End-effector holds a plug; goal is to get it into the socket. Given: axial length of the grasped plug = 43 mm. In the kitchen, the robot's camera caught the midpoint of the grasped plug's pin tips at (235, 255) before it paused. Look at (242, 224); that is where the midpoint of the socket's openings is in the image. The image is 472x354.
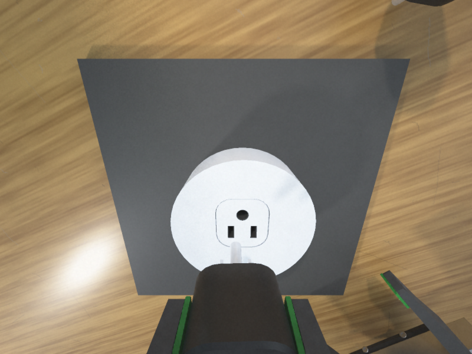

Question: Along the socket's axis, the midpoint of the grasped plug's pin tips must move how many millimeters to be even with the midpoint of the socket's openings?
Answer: 20.1 mm

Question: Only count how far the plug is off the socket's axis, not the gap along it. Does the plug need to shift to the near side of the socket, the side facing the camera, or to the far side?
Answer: near

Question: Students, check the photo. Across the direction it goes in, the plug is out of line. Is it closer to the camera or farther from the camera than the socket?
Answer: Farther

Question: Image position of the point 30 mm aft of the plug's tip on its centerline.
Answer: (237, 325)

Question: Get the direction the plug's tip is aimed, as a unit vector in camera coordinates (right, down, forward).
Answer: [-0.02, -0.36, 0.93]

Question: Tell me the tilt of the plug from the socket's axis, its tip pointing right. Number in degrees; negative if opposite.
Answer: -1

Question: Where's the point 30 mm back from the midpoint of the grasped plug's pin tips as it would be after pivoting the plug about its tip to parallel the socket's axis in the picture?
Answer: (235, 325)

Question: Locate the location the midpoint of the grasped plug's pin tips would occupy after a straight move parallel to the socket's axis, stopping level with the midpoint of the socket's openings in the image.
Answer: (235, 228)
